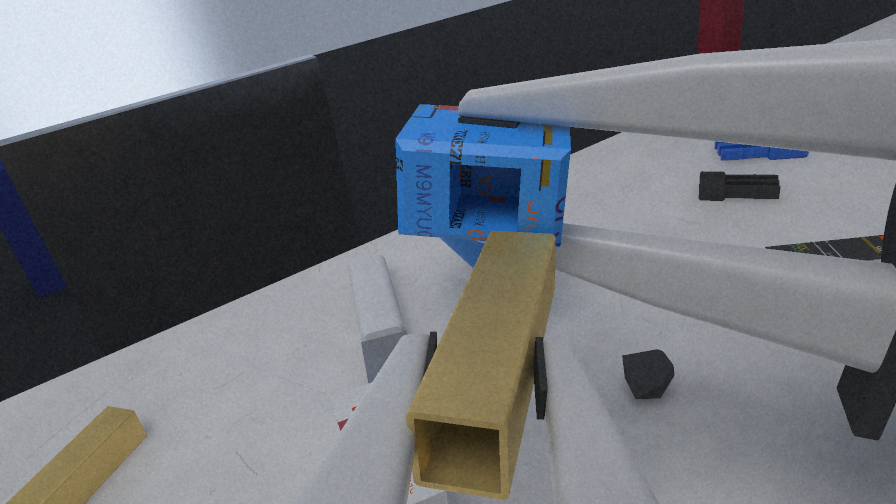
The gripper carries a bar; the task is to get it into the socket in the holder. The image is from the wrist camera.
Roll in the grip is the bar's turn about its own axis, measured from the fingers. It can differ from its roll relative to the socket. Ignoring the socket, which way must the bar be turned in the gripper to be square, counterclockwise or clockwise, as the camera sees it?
It must be turned clockwise in the gripper.
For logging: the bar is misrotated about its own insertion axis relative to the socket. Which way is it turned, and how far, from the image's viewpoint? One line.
counterclockwise 4 degrees
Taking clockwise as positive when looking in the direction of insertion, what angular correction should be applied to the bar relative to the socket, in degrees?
4°
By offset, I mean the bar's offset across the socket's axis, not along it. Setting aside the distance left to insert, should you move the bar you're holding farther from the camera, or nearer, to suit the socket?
Nearer
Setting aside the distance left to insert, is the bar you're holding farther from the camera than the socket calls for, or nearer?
Farther
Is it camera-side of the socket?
No.
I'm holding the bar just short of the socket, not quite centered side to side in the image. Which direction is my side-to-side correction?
Leftward.
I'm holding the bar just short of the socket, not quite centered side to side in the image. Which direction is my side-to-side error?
Rightward.
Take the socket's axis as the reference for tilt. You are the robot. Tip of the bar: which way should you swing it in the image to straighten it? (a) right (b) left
b
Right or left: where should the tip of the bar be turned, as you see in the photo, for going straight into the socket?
left
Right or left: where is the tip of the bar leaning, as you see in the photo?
right
